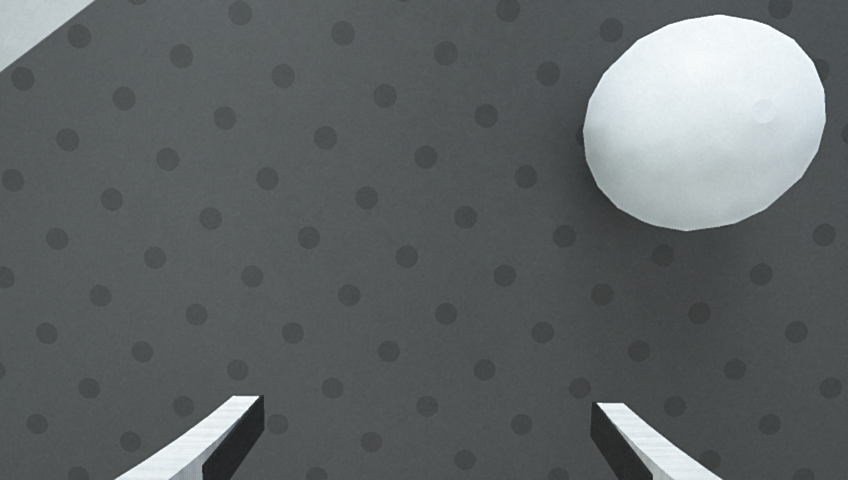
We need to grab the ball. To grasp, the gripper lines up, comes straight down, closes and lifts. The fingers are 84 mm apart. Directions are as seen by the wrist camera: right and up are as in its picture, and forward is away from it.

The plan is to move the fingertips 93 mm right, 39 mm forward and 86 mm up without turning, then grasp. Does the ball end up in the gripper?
Yes.

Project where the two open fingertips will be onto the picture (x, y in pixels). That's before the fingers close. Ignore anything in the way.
(575, 118) and (823, 121)

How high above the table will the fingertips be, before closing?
46 mm

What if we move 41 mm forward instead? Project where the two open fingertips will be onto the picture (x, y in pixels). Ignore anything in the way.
(305, 368) and (547, 372)
